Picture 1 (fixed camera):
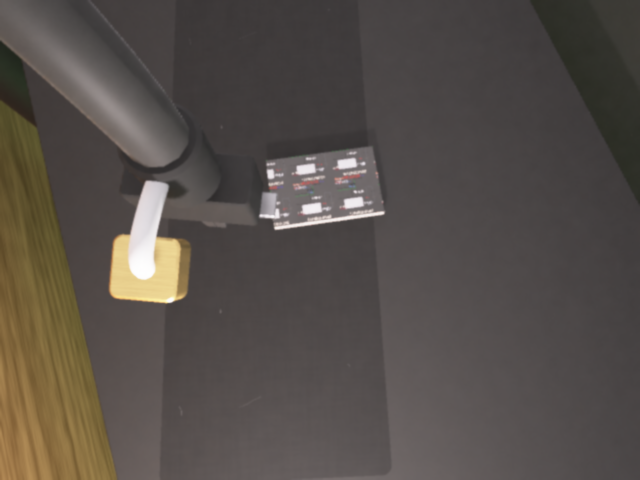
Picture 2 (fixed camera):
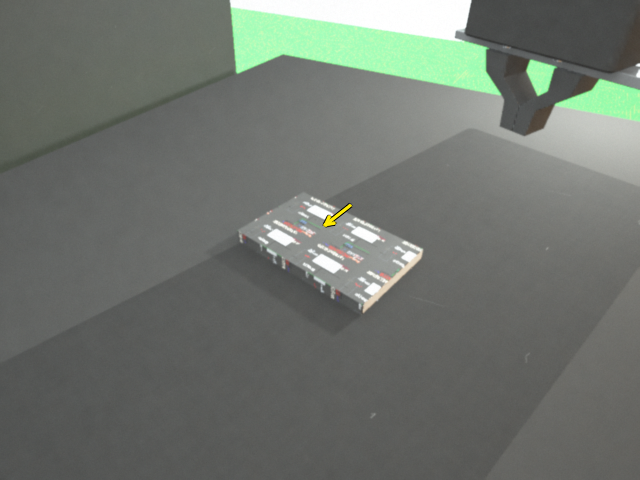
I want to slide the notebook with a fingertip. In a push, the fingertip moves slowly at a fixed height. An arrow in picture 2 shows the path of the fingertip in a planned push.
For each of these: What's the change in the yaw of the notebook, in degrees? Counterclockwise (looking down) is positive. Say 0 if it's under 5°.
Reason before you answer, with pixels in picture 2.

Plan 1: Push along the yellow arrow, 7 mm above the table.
Center of mass: [328, 244]
Path: [350, 205] to [325, 224]
Looking along the push, its line passes 19 mm right of the center of mass.
Pushing on the right turns it counterclockwise.
Answer: 11
